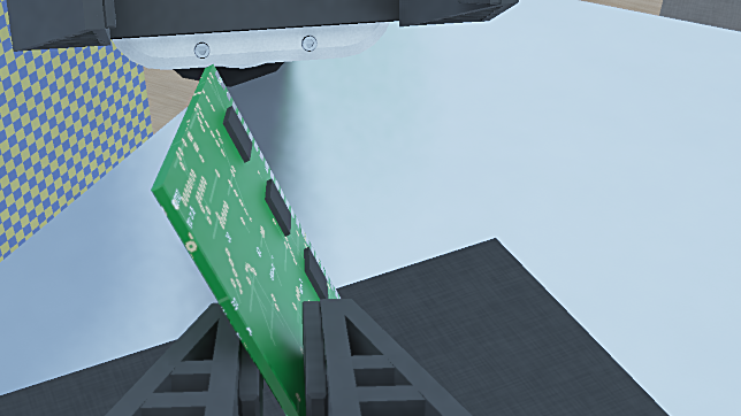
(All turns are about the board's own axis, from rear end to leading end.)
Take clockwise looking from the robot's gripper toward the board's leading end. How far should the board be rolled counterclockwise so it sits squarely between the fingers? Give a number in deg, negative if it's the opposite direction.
-25.7
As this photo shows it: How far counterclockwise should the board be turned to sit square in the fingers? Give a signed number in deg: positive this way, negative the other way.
-25.7
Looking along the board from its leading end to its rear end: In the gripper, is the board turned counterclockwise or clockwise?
Clockwise
